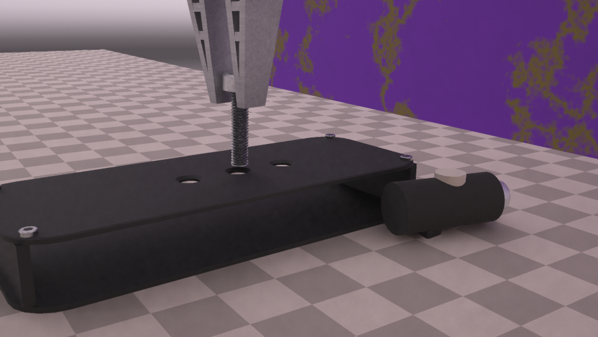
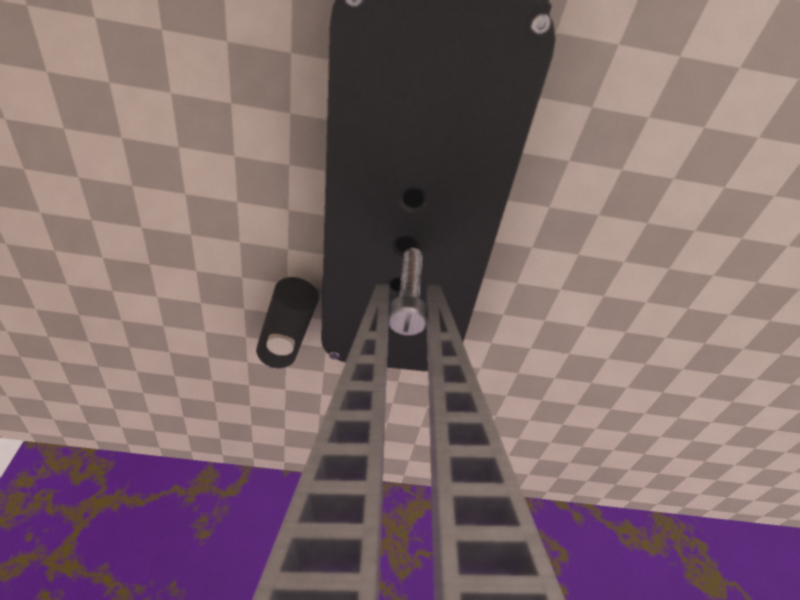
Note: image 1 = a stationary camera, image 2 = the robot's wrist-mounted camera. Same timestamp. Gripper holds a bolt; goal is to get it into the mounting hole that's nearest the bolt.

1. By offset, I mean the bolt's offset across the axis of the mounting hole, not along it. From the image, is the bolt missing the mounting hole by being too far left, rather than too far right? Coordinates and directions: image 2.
No
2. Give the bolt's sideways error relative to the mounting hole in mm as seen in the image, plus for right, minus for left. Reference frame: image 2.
+2 mm
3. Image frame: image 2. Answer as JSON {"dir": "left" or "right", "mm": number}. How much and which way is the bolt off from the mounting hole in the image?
{"dir": "right", "mm": 2}
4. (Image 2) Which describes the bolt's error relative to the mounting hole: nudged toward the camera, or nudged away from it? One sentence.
It's nudged away from the camera.
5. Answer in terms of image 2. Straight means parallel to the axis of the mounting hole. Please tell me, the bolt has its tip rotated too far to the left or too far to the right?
Too far to the right.
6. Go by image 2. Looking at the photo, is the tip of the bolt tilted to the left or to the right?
To the right.
